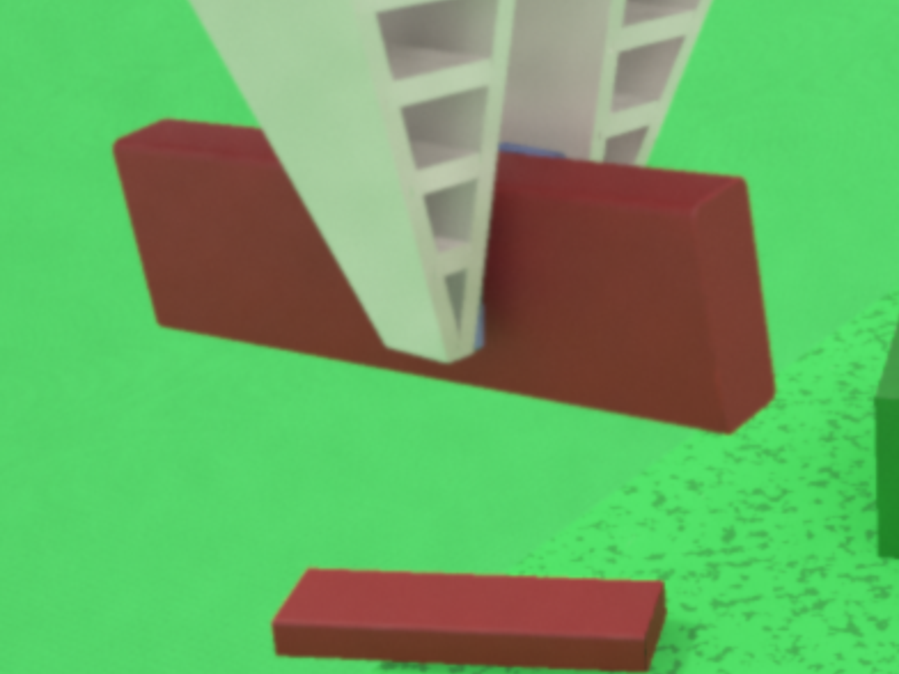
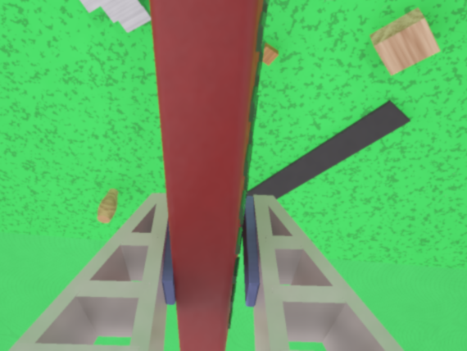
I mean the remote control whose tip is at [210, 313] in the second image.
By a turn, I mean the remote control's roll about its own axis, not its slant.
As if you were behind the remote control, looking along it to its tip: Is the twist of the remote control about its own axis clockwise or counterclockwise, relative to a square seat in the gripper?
Clockwise

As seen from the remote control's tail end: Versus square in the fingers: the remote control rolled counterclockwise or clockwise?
Clockwise
